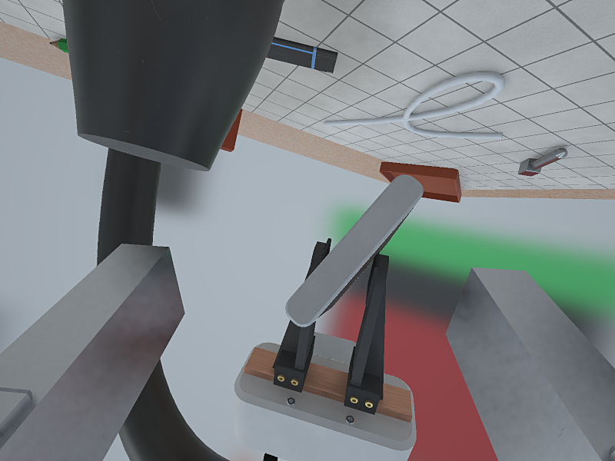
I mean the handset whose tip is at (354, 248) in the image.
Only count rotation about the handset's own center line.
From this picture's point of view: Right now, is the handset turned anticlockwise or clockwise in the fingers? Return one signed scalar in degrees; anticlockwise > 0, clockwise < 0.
-29
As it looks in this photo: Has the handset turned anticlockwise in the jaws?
No
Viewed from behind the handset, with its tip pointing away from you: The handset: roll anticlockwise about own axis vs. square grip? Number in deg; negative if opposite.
29
